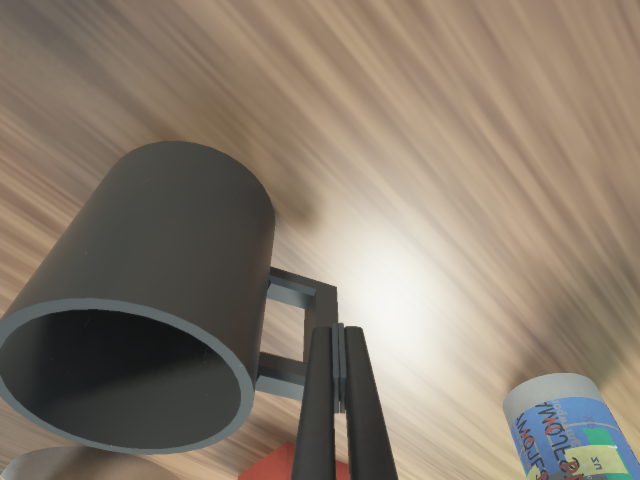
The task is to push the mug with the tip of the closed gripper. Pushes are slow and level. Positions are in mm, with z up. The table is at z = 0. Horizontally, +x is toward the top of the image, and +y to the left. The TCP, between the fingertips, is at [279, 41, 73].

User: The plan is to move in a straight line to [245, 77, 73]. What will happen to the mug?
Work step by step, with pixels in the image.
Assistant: The push goes from [337, 341] to [219, 412].
In the image, it goes mostly left.
The center of mass is at [186, 281]. Projected to the push's height, it's at [154, 375].
The push's line passes below the center of mass.
Pushing left, below the center of mass, turns it clockwise.
Answer: It slides, and turns clockwise by about 25° (seen from above).

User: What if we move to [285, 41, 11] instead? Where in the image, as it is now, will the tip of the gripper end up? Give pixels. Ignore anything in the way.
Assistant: [331, 196]
